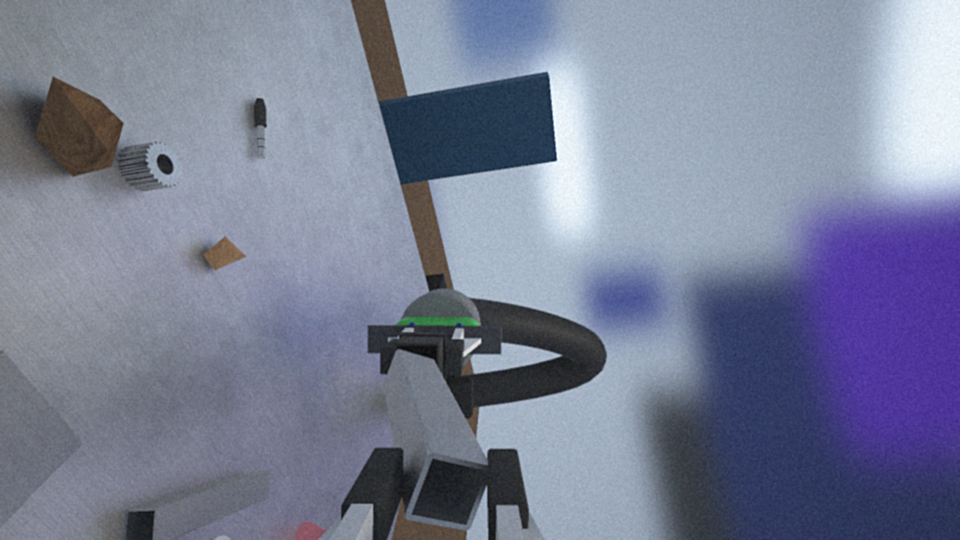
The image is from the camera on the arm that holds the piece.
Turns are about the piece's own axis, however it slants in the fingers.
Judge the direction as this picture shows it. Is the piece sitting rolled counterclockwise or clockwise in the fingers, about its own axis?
Clockwise

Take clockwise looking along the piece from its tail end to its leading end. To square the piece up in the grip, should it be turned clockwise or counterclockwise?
Counterclockwise
